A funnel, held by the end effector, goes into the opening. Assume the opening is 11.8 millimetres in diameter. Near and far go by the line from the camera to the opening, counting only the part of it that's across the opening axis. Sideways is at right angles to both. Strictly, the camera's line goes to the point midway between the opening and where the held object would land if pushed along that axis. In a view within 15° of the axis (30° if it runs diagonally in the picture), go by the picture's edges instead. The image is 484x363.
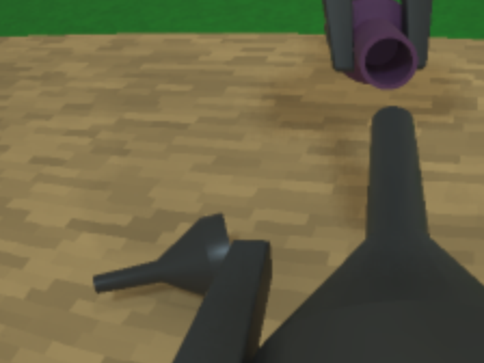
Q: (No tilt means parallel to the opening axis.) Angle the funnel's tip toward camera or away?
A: away

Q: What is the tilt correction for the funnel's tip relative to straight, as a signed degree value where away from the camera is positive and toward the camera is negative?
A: +13.5°

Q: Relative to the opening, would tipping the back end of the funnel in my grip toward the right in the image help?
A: Yes

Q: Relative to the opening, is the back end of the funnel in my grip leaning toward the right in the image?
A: No

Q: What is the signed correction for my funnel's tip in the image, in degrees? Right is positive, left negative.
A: -16.0°

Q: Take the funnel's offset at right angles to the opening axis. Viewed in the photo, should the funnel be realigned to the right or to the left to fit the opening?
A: Right

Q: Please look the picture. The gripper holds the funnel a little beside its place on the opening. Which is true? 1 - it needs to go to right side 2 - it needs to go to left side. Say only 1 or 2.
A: 1

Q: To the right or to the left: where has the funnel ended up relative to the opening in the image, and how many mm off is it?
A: To the left, 6.0 mm
